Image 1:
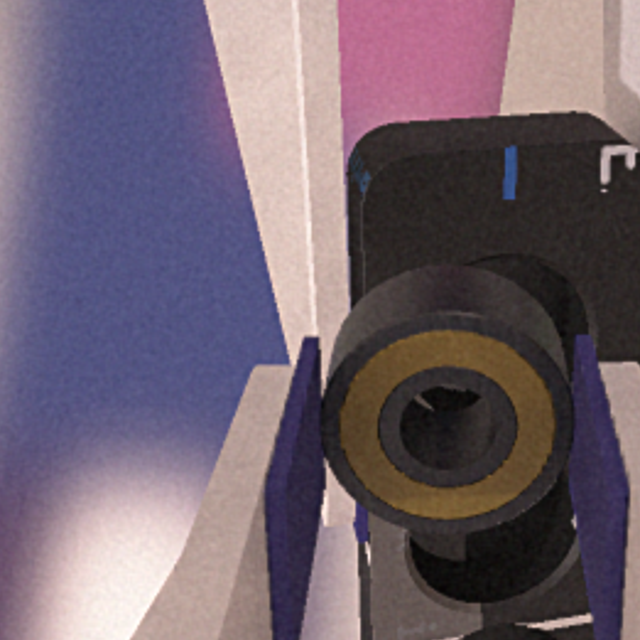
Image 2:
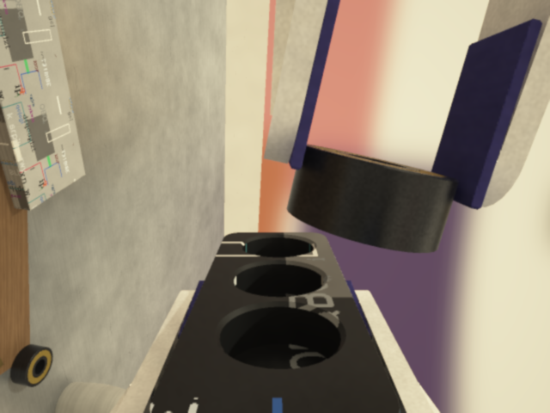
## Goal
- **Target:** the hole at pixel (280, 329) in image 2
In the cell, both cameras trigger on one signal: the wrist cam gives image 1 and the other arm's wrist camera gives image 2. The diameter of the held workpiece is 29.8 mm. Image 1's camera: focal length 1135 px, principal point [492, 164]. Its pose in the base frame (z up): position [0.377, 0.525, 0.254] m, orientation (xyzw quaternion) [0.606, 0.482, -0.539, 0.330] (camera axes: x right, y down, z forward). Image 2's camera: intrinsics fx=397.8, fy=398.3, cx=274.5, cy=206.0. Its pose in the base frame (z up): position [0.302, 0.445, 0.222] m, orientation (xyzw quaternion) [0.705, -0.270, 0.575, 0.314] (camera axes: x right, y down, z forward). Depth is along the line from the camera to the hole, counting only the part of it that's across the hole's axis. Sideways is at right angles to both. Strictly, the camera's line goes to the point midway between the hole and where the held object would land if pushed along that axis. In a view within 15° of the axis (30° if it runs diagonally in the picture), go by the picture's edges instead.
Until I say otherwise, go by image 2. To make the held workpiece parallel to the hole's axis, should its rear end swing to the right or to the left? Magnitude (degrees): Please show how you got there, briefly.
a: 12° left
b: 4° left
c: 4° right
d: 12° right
Leading end at [359, 224]
10 mm back along its center line: [373, 175]
If it were straight, that would be at [362, 174]
The difference has a component of 11.3 px to the right
At about 5.28 px/mm, that's 11.3 / 5.28 = 2.1 mm
Its rear end leans asin(2.1 / 10) = 12° that way, so its leading end points to the left
Final answer: a
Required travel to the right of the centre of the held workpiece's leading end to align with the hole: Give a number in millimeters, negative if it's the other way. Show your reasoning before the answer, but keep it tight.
Leading end at [359, 224], hole at [280, 329]
Gap along the axis ≈ 30.7 mm
Pushed straight in, it lands at [353, 363]
Its miss has a component of 73.7 px to the right
Scale that way ≈ 4.34 px/mm
Offset = 73.7 / 4.34 = 17.0 mm
Final answer: -17.0
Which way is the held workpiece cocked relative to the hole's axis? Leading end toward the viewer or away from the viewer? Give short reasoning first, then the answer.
Leading end at [359, 224]
10 mm back along its center line: [373, 175]
If it were straight, that would be at [362, 174]
The difference has a component of 0.3 px away from the viewer
At about 0.91 px/mm, that's 0.3 / 0.91 = 0.3 mm
Its rear end leans asin(0.3 / 10) = 2° that way, so its leading end points toward the viewer
Final answer: toward
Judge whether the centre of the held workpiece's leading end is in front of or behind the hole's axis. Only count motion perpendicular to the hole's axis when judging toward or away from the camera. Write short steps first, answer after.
Image 2: leading end at [359, 224], hole at [280, 329]
Image 1: leading end at [447, 372], hole at [501, 347]
Let g be the gap along the axis, d the offset away from image 2's camera, and s the offset to the right in image 2
s ≈ 17.0 mm
In image 2 it looks 20.0 mm out along the axis: 0.87 g + 0.49 d - 0.05 s = 20.0
In image 1 it looks -7.5 mm across the axis (right is positive): -0.54 d - 0.84 s = -7.5
Solving: g = 31.0 mm, d = -12.6 mm
Final answer: in front
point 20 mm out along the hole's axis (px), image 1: [537, 412]
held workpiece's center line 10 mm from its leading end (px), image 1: [447, 414]
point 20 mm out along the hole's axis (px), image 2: [280, 253]
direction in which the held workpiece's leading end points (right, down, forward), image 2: [-0.22, 0.96, 0.20]
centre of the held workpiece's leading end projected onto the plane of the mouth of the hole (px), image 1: [404, 274]
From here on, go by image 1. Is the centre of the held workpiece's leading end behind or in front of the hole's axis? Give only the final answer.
in front
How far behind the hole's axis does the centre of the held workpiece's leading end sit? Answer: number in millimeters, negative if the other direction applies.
-19.4
